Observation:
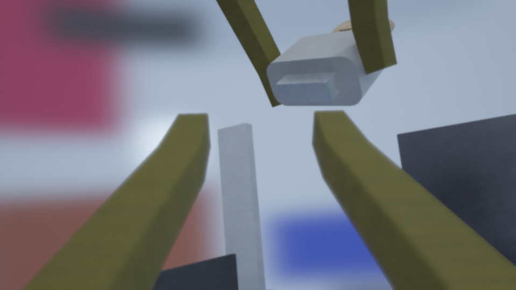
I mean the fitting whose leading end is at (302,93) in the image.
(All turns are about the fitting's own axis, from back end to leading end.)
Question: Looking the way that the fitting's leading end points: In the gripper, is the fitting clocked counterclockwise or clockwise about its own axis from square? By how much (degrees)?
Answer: counterclockwise, 16 degrees
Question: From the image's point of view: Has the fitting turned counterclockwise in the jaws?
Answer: no
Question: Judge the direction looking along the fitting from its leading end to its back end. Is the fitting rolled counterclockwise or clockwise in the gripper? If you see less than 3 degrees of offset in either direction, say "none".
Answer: clockwise
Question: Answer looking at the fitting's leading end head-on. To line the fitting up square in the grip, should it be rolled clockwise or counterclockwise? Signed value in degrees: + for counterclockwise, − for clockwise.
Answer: 16
